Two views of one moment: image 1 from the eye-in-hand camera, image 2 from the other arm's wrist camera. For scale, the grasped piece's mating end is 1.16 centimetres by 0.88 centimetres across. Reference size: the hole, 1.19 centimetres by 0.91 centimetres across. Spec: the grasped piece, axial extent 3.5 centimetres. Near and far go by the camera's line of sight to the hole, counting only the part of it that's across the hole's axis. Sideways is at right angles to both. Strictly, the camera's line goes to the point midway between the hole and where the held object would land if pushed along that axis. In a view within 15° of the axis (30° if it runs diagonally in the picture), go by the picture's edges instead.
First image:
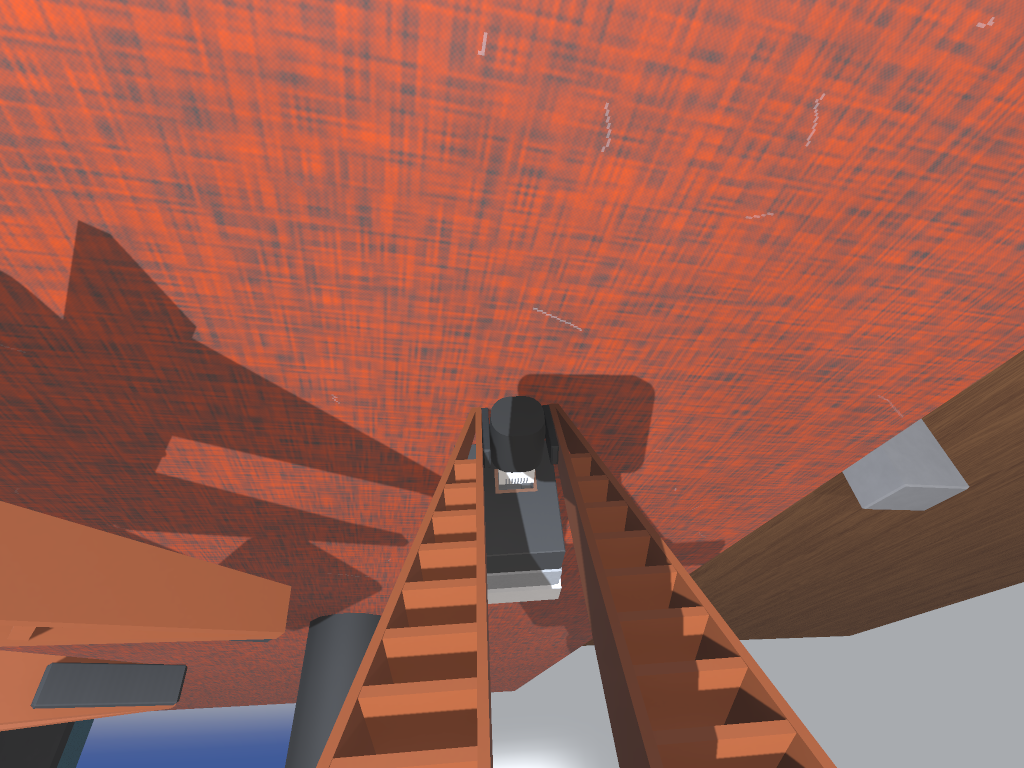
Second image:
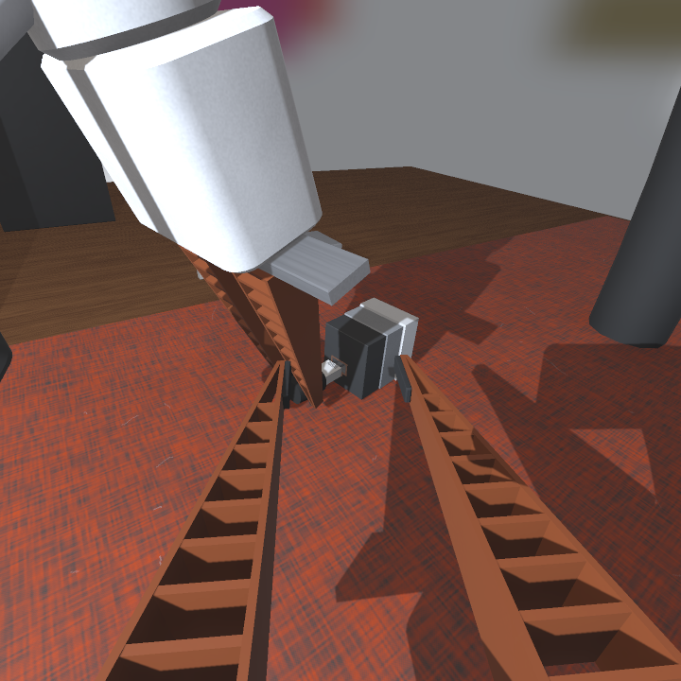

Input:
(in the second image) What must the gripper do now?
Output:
It's lined up and straight, so push it straight in.
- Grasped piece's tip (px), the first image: [515, 475]
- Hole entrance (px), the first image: [515, 480]
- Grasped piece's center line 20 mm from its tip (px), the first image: [516, 444]
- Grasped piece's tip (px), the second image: [334, 367]
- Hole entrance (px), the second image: [338, 365]
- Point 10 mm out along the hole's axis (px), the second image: [327, 371]
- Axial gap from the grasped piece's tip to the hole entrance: 3.6 mm
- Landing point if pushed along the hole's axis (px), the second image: [338, 365]
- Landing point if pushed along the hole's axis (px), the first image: [515, 480]
